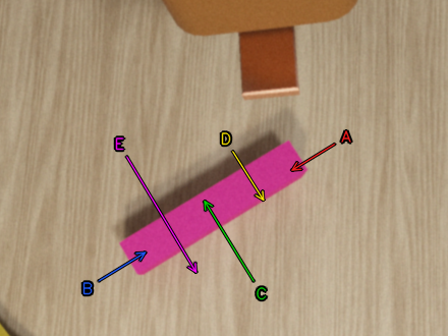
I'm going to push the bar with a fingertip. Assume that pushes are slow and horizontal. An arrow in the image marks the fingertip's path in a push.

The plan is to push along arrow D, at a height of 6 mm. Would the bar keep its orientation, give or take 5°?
No
